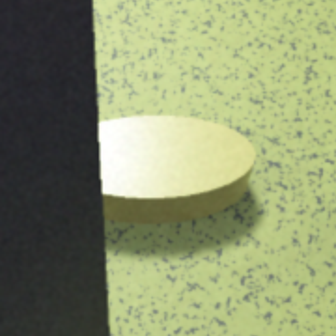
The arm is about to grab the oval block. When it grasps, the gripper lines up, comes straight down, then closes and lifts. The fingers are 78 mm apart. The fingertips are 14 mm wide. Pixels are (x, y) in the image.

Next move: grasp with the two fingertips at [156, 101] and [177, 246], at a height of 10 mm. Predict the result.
It's held firmly, and lifts cleanly.
